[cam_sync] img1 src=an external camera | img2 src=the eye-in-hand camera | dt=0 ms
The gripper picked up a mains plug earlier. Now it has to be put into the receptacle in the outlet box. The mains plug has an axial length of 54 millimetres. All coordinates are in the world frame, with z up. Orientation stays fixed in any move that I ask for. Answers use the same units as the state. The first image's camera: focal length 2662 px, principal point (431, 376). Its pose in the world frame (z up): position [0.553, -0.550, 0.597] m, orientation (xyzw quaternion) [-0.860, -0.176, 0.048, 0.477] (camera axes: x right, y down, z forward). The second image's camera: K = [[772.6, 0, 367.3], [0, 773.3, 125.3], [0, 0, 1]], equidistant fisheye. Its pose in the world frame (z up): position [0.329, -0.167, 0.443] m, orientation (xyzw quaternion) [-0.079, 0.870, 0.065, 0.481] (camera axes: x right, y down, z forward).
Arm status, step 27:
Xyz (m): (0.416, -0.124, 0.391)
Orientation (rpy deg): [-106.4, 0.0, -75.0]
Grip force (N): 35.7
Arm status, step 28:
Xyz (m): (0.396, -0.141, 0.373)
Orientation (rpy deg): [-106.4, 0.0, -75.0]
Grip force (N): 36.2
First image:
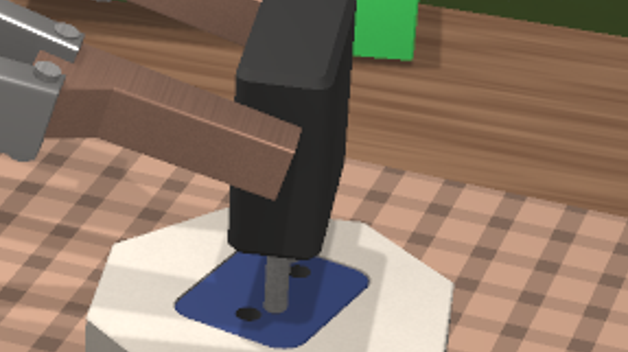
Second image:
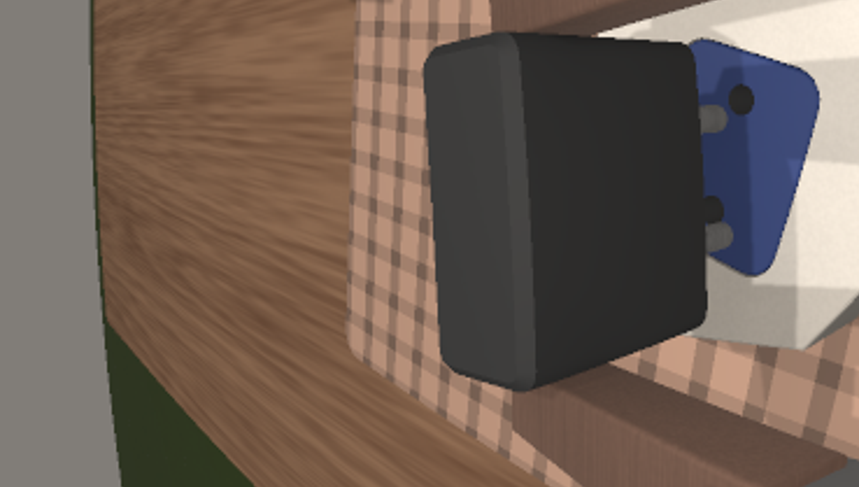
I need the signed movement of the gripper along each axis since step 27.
(-0.020, -0.017, -0.018)
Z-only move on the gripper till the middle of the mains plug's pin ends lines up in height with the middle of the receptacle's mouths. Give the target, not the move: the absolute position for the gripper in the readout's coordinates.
(0.396, -0.141, 0.373)
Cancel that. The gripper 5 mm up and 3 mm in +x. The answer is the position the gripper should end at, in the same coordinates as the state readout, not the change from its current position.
(0.399, -0.141, 0.378)
